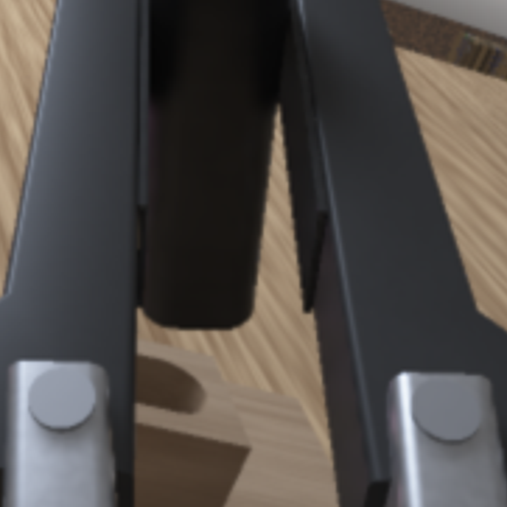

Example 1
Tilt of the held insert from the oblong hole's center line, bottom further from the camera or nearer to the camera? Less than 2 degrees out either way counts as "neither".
Further

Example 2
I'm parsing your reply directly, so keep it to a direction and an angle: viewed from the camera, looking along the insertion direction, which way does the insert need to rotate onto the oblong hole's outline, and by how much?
counterclockwise 9°

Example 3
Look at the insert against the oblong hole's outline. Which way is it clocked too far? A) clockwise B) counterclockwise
A

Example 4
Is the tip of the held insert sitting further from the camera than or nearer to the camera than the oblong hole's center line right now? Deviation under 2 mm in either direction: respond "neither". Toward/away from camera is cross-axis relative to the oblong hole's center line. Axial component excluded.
Nearer

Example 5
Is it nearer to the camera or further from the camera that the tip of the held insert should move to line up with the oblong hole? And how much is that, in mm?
Further, 5 mm
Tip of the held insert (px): [196, 301]
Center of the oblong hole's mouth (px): [150, 380]
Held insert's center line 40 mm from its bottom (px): [215, 48]
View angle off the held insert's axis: 38 degrees
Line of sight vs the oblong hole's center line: 60 degrees
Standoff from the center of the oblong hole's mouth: 15 mm
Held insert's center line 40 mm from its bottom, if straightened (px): [331, 4]
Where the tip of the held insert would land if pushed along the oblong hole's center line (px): [150, 403]
